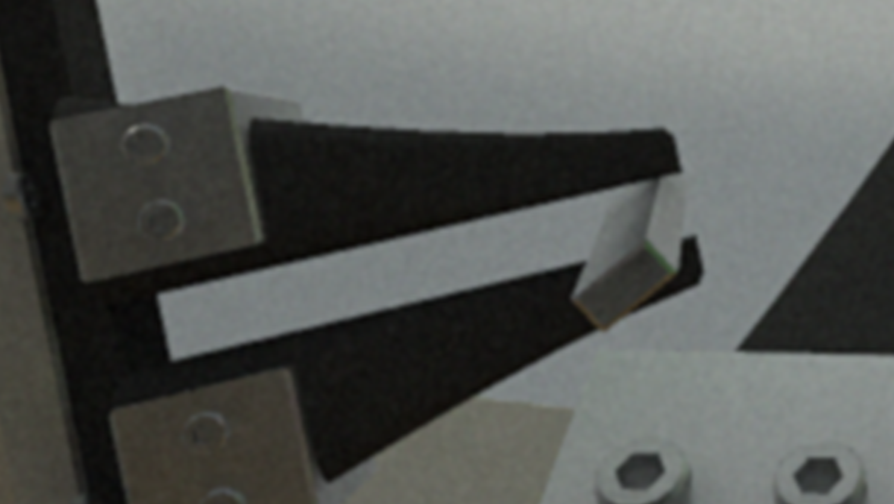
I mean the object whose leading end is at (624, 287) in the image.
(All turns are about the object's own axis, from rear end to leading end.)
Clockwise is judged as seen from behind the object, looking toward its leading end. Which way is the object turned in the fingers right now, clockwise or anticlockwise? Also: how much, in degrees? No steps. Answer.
27 degrees clockwise

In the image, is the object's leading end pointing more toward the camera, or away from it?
toward

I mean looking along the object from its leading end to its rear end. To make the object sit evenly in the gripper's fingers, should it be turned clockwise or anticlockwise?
clockwise

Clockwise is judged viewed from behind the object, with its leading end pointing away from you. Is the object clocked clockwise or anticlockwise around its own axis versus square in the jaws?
clockwise
